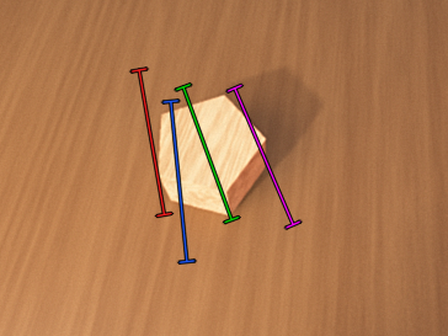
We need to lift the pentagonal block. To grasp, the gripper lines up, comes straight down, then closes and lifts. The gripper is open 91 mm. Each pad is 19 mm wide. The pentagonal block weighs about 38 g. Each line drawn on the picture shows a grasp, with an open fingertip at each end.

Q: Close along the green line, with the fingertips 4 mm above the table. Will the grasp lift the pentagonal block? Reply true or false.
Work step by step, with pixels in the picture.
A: Open fingertips: (183, 87) and (231, 219)
Way in: clear.
The fingers overlap it by 28 mm from their tips.
Width at the pads: 51 mm
Once gripped, the pads press on it head-on.
Weight: about 38 g
Center of mass: (210, 157), 3 mm horizontally from the middle of where it's gripped
The pads can hold that.
Answer: true
